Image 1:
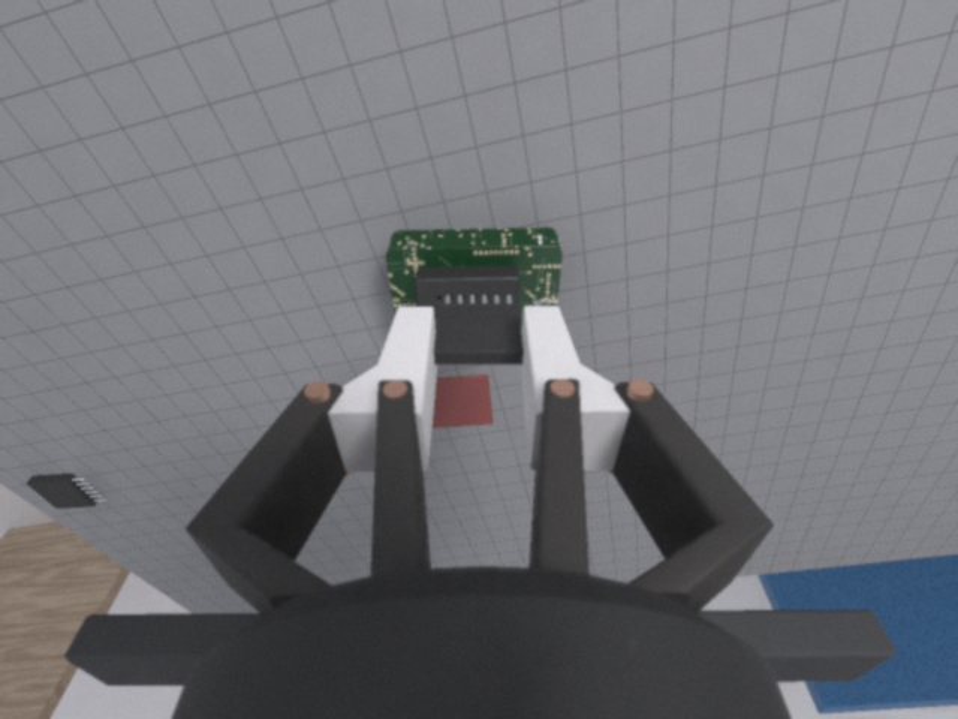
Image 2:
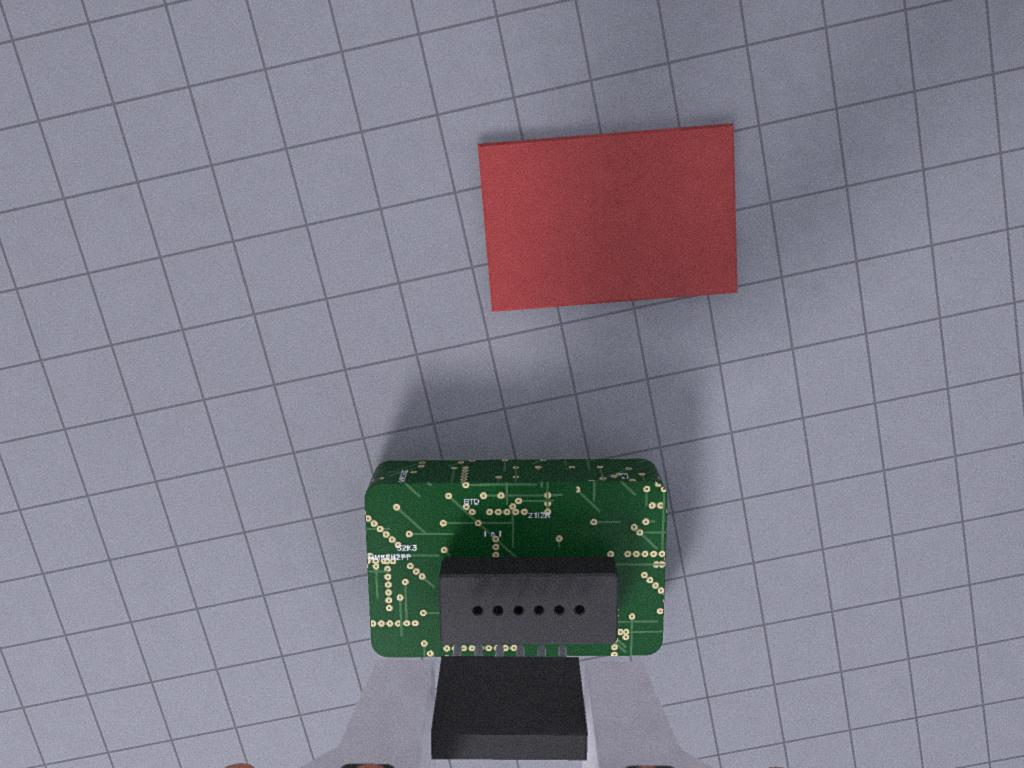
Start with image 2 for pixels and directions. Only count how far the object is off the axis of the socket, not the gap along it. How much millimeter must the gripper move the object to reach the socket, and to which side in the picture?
3 mm to the right

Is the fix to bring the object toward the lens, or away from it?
Toward the lens, 4 mm.

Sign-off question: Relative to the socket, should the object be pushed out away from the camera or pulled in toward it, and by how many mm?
In toward the camera, 4 mm
